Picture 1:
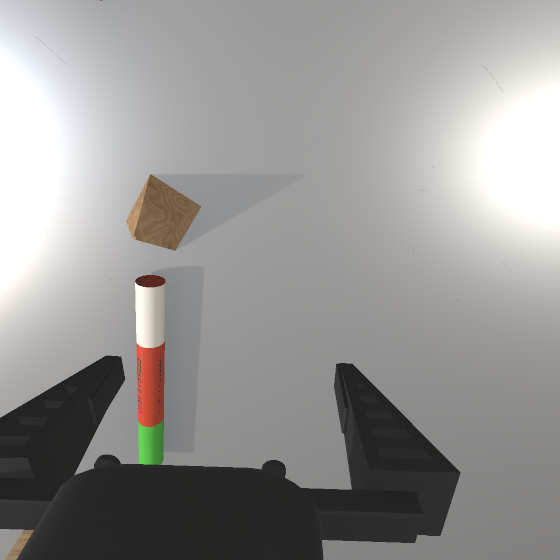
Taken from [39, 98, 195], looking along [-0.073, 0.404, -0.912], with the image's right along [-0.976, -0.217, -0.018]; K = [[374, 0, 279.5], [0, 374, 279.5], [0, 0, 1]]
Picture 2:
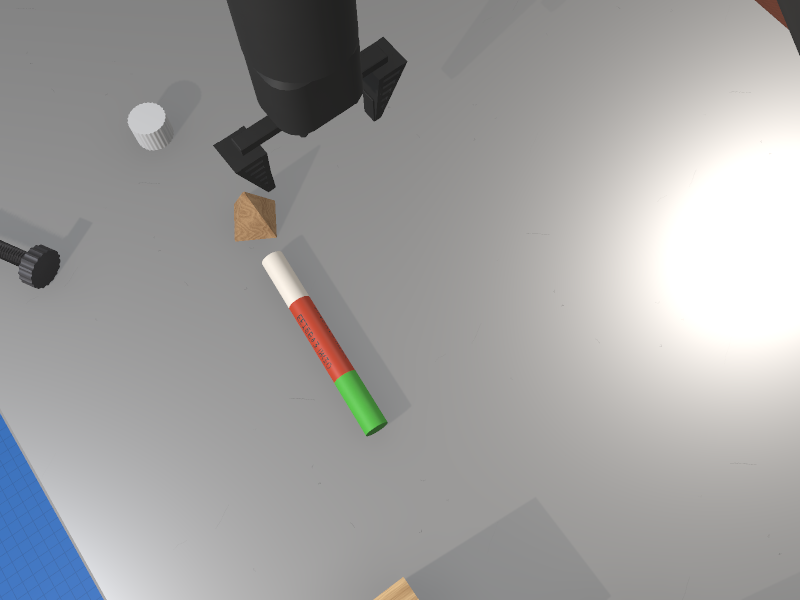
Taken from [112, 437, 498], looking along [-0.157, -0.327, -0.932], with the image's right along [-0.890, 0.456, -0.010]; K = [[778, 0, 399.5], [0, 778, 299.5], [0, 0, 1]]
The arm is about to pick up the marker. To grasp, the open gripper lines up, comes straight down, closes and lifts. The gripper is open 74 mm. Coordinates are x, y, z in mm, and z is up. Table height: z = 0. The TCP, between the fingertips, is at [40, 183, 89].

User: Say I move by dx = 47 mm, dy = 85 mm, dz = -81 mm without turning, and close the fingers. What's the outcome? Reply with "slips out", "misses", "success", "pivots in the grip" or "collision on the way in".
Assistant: success
